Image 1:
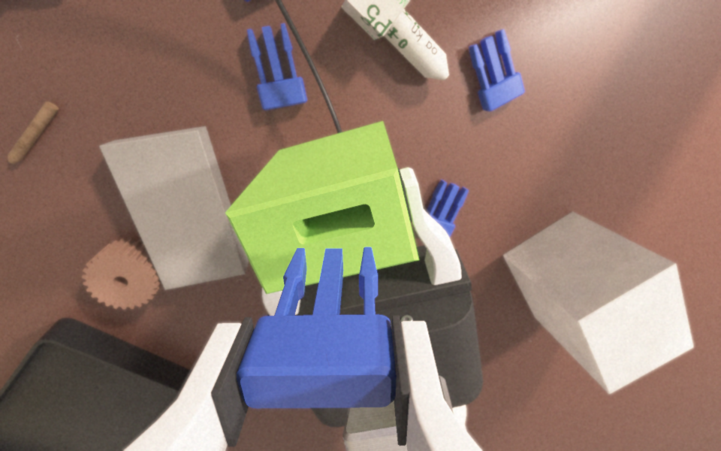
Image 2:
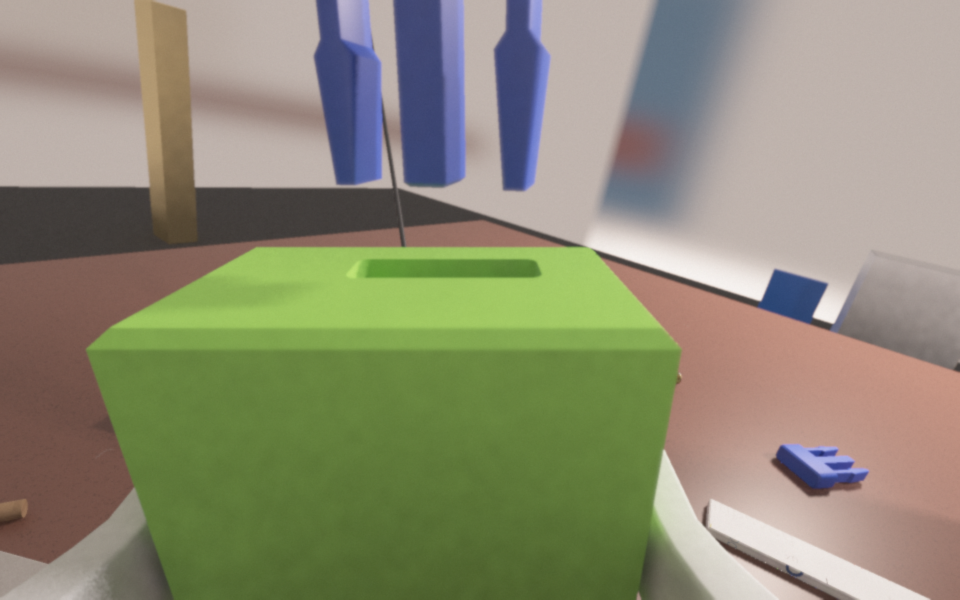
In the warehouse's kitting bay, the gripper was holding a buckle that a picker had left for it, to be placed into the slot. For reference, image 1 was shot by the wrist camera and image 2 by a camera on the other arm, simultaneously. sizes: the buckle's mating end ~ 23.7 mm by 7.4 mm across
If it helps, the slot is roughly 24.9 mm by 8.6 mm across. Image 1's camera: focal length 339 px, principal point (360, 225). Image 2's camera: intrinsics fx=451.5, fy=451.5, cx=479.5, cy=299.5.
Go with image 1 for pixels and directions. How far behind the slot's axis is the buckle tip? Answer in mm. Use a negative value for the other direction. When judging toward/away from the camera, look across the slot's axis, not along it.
4.8
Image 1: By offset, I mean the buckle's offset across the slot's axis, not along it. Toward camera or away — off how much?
4.8 mm away from the camera.
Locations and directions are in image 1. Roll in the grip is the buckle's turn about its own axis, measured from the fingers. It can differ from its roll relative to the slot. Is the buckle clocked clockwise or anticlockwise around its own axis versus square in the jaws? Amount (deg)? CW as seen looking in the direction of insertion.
0 deg
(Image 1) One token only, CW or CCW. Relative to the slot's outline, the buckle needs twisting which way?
CCW
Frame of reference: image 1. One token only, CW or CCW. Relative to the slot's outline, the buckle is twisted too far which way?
CW
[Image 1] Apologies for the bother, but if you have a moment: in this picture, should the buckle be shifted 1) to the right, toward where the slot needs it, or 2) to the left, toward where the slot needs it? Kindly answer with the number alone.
2
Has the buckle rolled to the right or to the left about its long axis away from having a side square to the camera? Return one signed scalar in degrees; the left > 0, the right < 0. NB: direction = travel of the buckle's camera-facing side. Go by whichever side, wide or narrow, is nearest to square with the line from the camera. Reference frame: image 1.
10
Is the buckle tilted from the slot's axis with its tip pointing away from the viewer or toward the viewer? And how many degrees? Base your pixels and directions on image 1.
0 deg
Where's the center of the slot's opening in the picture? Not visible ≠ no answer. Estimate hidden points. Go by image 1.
(333, 224)
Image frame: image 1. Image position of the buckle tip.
(334, 258)
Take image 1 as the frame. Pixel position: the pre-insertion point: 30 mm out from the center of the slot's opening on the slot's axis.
(323, 283)
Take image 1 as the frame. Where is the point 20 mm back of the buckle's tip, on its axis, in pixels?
(328, 304)
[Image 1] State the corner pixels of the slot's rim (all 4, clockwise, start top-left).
(291, 222), (368, 202), (375, 227), (300, 245)
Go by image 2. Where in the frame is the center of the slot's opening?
(445, 267)
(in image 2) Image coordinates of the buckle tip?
(436, 184)
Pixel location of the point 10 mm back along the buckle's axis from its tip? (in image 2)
(433, 86)
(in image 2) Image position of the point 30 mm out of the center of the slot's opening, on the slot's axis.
(438, 3)
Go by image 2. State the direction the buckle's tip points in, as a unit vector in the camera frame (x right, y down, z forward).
[0.00, 0.93, 0.36]
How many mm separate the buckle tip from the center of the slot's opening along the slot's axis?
11.5 mm
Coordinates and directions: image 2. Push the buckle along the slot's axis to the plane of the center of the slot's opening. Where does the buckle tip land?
(439, 280)
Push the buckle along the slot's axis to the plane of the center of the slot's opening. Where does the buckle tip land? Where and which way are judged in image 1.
(337, 239)
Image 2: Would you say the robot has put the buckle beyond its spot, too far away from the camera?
No
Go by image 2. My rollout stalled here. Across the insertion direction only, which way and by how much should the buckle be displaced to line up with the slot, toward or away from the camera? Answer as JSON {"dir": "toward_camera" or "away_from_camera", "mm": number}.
{"dir": "away_from_camera", "mm": 5.1}
